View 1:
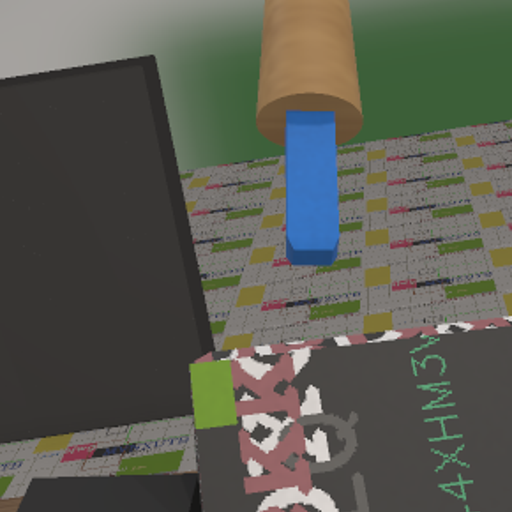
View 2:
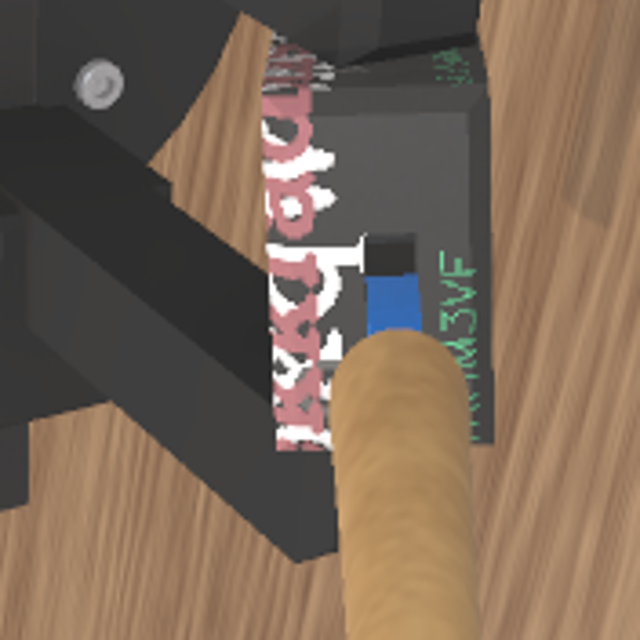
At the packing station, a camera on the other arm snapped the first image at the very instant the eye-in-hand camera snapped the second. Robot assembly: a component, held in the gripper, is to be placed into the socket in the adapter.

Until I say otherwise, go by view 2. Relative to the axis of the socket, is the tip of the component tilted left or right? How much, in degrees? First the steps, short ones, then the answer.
Tip at [392, 300]
30 mm back along its center line: [407, 536]
If it were straight, that would be at [396, 469]
The difference has a component of 9.7 px right
At about 19.15 px/mm, that's 9.7 / 19.15 = 0.5 mm
Its tail end leans asin(0.5 / 30) = 1° that way, so its tip points left
=> 1° left
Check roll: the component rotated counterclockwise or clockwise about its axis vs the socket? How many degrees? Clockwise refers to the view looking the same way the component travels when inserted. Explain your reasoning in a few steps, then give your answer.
Across its tip, its midline runs from [373, 300] to [411, 299]
Matched to the socket, that would run from [373, 300] to [411, 299]
So it's rolled about 0°
=> 0°
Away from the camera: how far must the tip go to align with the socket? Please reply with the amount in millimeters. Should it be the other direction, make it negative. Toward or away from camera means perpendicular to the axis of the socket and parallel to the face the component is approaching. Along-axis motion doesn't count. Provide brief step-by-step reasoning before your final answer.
View 2: tip at [392, 300], socket at [390, 267]
View 1: tip at [312, 257], socket at [347, 376]
Let g be the gap along the axis, d the offset away from view 2's camera, and s the offset to the right in view 2
s ≈ 0.1 mm
In view 2 it looks 2.1 mm out along the axis: 0.28 g + 0.96 d = 2.1
In view 1 it looks 10.2 mm out along the axis: 0.9 g - 0.06 d - 0.42 s = 10.2
Solving: g = 11.3 mm, d = -1.1 mm
=> +1.1
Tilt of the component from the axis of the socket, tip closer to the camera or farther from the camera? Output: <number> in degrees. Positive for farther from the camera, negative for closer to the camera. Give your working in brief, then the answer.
Tip at [392, 300]
30 mm back along its center line: [407, 536]
If it were straight, that would be at [396, 469]
The difference has a component of 68.6 px farther from the camera
At about 17.79 px/mm, that's 68.6 / 17.79 = 3.9 mm
Its tail end leans asin(3.9 / 30) = 7° that way, so its tip points closer to the camera
=> -7
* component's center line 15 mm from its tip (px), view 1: [309, 120]
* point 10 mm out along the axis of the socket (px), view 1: [328, 268]
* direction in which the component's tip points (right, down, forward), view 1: [0.06, 0.78, -0.62]
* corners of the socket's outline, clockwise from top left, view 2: [362, 234], [415, 233], [417, 300], [365, 301]
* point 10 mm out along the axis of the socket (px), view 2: [391, 311]
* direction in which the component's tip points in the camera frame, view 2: [-0.01, -0.44, 0.90]
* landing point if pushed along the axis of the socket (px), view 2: [391, 251]
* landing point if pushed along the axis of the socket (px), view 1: [333, 378]
